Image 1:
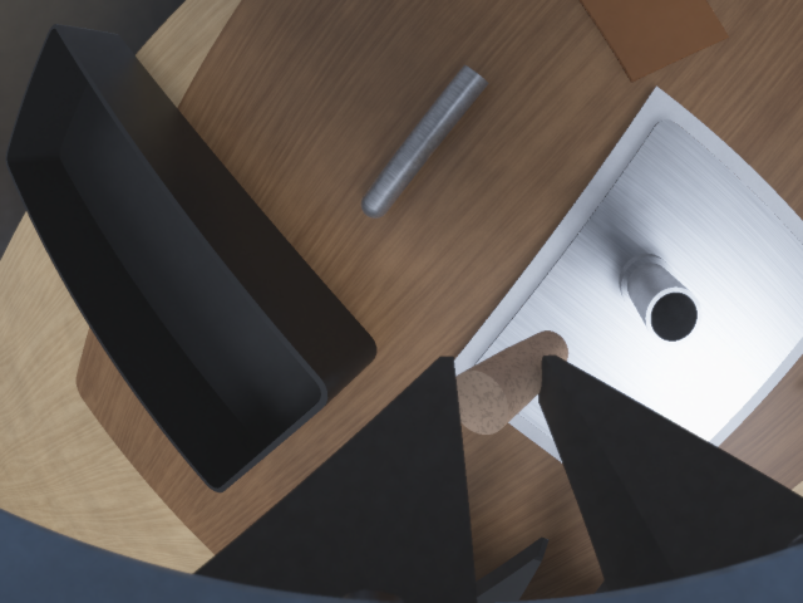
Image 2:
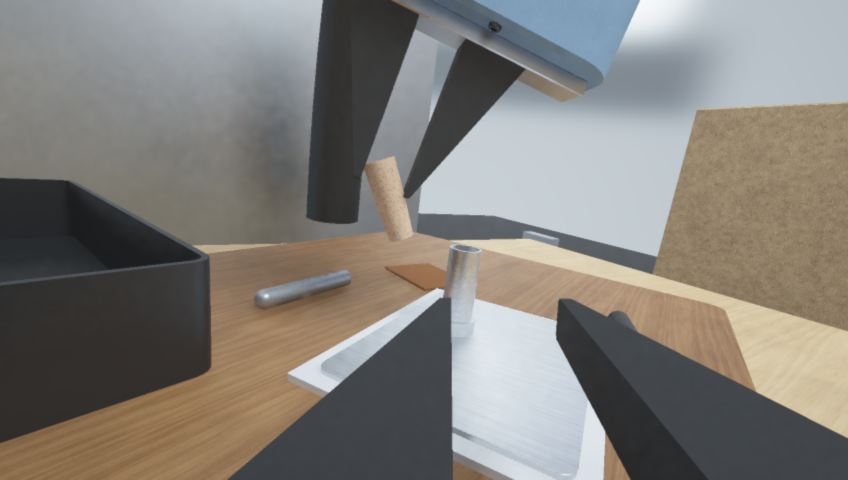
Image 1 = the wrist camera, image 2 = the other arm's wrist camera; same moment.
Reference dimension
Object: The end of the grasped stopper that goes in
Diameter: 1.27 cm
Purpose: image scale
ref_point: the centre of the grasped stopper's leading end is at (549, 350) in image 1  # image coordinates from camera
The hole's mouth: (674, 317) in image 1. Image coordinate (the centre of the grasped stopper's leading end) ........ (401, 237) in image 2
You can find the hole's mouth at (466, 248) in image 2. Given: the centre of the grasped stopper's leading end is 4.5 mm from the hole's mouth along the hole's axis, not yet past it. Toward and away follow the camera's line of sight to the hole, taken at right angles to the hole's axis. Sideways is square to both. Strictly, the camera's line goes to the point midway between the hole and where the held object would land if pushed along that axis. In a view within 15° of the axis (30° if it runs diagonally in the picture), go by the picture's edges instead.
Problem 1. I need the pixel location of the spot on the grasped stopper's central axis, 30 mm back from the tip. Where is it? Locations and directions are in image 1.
(487, 396)

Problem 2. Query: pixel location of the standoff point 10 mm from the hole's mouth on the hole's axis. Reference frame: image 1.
(683, 329)

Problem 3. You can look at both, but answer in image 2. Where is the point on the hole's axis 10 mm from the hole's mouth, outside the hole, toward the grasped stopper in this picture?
(469, 227)

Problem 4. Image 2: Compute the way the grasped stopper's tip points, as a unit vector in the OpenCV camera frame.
[0.26, 0.93, 0.27]

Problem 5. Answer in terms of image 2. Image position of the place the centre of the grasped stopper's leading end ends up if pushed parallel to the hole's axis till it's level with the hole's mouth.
(400, 247)

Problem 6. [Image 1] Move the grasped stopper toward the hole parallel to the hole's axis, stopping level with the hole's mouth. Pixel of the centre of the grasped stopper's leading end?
(549, 344)

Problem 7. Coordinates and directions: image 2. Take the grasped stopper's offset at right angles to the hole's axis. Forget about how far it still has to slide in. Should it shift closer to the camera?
No

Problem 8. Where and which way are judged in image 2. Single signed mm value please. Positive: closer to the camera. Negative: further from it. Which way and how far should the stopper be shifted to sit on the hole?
-15.4

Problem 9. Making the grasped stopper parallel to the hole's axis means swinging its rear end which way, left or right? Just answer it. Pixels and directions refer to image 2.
Right

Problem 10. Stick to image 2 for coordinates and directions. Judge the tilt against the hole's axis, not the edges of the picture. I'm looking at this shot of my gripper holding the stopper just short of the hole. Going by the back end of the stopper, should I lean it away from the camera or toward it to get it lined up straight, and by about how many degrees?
Away from the camera, 4°

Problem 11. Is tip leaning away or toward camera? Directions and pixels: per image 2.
away

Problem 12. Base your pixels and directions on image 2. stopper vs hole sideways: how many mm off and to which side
29.7 mm, left

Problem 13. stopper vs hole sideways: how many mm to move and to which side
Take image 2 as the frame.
29.7 mm, right
